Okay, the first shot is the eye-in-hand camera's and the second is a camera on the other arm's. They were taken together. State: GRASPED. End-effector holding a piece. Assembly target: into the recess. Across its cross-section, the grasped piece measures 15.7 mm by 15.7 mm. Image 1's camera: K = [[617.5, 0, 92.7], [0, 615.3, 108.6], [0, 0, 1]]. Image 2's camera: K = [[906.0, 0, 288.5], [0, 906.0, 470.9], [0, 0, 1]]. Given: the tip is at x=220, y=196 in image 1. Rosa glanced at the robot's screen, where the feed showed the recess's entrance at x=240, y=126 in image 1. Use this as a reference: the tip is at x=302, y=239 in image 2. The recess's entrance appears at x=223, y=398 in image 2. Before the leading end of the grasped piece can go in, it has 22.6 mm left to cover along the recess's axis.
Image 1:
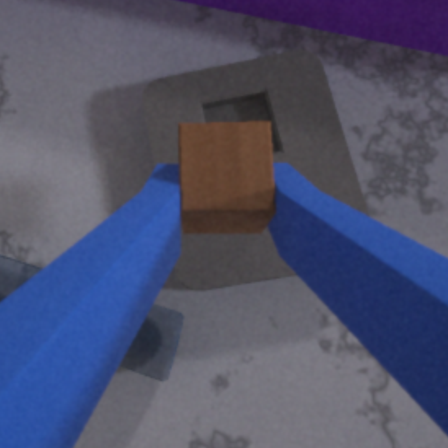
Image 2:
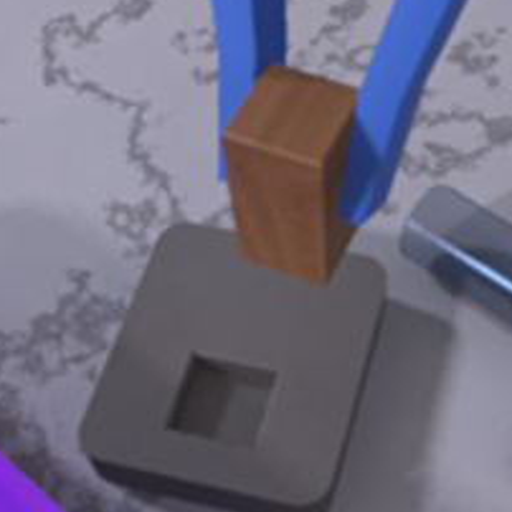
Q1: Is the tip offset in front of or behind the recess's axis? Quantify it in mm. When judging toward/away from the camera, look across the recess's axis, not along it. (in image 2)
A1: Behind, 15 mm
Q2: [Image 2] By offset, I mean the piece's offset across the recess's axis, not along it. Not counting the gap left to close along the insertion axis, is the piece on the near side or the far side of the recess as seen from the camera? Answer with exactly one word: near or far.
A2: far
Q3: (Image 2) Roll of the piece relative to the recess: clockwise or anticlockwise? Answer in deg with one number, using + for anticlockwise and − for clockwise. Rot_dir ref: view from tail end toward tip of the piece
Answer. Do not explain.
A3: -10
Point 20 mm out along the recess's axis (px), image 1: x=244, y=100
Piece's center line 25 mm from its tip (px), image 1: x=224, y=169
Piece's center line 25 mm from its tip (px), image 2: x=295, y=124
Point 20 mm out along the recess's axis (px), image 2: x=210, y=336
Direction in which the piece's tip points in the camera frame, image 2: [0.06, 0.42, 0.90]
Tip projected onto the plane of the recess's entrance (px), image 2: x=306, y=317
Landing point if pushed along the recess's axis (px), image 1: x=218, y=213
